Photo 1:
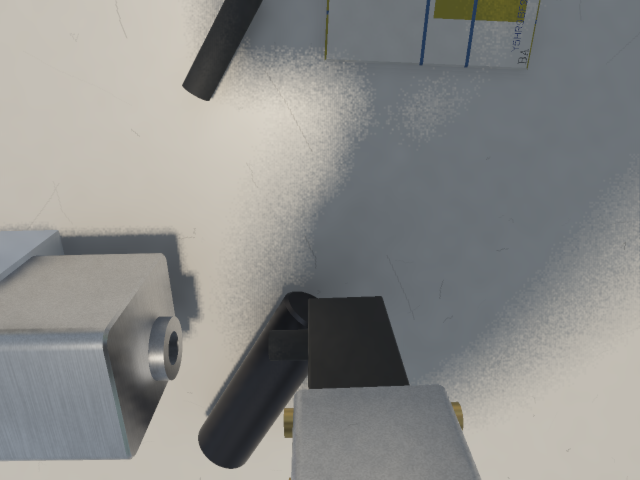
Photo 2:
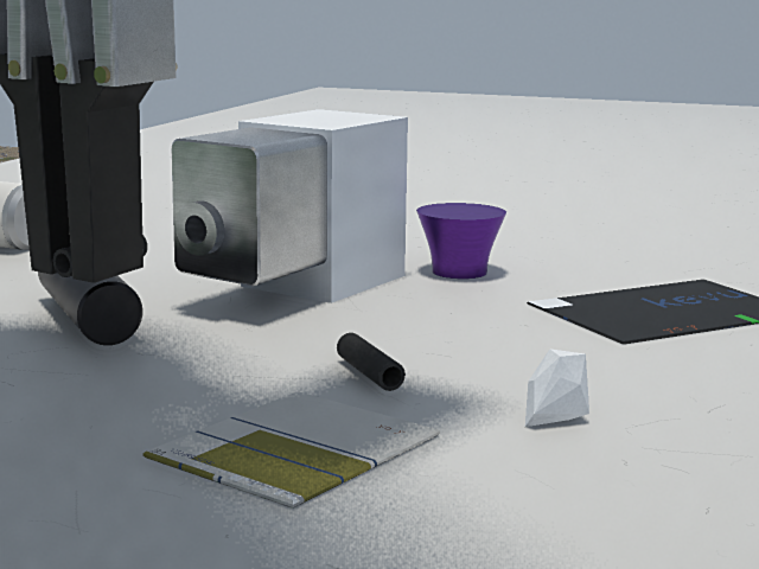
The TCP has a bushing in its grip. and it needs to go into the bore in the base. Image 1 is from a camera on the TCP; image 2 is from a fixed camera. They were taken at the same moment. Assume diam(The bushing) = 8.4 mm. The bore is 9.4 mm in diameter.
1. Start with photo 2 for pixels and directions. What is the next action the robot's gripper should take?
It's lined up and straight, so guide it straight in.
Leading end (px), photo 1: [270, 345]
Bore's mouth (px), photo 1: [173, 347]
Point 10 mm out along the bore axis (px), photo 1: [208, 347]
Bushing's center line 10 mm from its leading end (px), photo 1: [305, 344]
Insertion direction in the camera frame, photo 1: [-1.00, 0.02, 0.02]
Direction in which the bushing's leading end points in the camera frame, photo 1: [-1.00, 0.02, 0.02]
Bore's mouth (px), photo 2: [195, 229]
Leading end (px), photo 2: [137, 244]
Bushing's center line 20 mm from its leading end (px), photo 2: [90, 256]
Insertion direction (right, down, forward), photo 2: [0.54, -0.20, 0.82]
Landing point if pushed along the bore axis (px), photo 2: [195, 230]
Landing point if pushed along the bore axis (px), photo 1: [173, 347]
